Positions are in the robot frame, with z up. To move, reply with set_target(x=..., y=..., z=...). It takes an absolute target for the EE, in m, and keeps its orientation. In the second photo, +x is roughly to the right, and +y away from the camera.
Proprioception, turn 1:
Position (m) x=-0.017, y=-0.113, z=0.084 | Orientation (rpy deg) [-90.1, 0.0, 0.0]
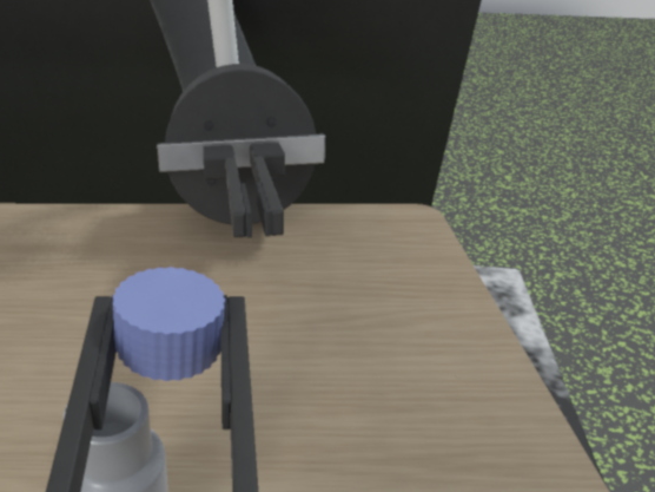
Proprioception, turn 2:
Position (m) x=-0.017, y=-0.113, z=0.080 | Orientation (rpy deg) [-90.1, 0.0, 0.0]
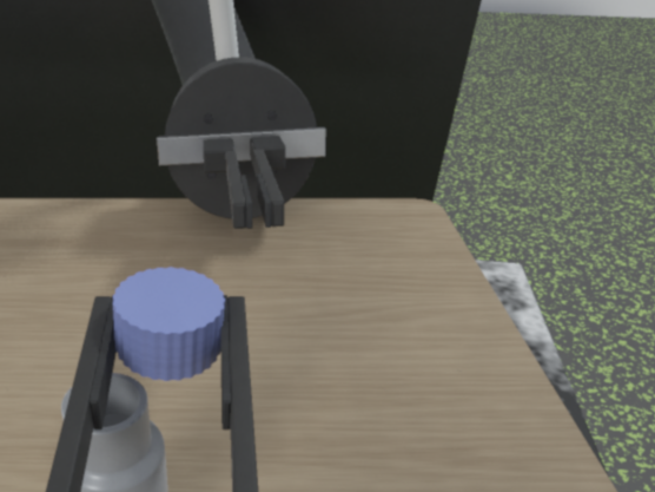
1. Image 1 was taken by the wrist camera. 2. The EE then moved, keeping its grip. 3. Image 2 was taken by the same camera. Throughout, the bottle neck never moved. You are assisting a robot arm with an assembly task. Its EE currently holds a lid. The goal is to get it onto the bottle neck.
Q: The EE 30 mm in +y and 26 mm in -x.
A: set_target(x=-0.043, y=-0.083, z=0.080)
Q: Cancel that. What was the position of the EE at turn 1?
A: x=-0.017, y=-0.113, z=0.084
